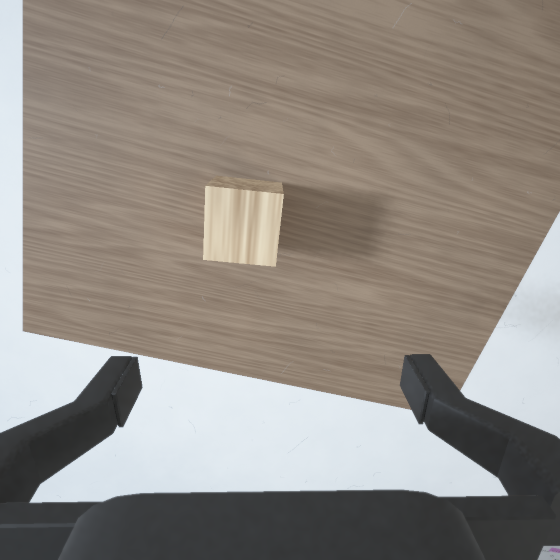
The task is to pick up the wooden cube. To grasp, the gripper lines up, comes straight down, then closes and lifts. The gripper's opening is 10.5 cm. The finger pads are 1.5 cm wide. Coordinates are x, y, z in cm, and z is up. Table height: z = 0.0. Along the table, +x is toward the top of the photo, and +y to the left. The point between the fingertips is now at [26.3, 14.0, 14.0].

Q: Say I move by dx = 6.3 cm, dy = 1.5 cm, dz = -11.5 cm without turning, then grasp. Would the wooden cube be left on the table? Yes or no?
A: Yes

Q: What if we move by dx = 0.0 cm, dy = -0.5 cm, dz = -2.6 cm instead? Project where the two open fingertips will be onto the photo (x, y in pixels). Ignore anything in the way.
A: [170, 336] and [395, 335]

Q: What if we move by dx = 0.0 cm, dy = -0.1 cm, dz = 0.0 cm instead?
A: [143, 371] and [404, 369]

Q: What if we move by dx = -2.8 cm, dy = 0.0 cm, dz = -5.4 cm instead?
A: [179, 353] and [364, 352]

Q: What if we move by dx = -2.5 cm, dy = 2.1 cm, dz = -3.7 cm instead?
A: [128, 368] and [331, 367]
